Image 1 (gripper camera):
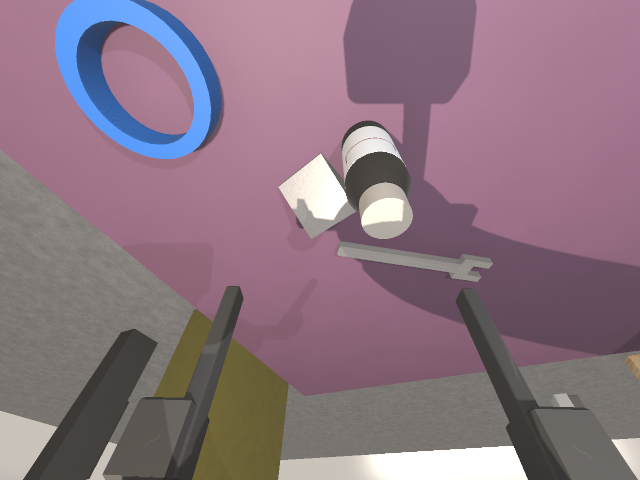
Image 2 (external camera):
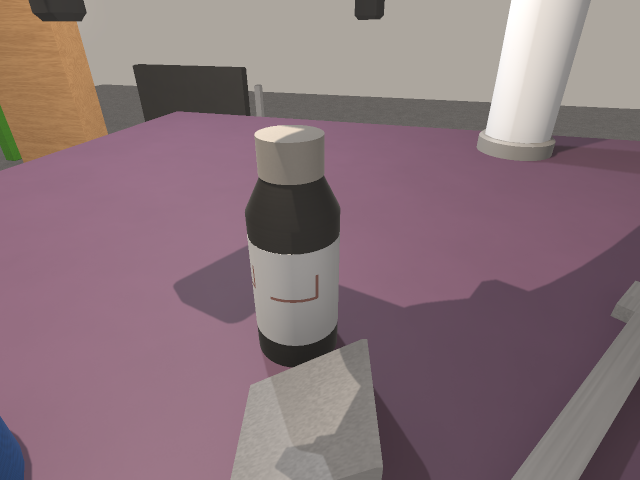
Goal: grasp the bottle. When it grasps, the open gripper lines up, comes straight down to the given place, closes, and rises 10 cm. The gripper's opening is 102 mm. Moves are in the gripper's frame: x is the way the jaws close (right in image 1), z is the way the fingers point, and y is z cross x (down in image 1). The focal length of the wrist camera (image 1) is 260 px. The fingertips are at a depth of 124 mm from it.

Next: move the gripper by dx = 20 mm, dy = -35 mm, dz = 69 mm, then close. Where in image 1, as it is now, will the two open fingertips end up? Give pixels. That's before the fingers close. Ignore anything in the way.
[292, 162] and [466, 162]

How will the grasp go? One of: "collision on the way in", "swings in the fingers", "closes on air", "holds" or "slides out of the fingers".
slides out of the fingers

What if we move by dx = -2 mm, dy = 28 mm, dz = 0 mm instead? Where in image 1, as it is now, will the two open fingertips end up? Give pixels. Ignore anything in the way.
[249, 322] and [436, 325]

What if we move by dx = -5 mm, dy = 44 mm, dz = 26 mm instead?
[259, 302] and [413, 304]

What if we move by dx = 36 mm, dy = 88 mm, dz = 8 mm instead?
[320, 360] and [464, 363]

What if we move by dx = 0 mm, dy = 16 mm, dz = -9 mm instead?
[244, 324] and [453, 327]
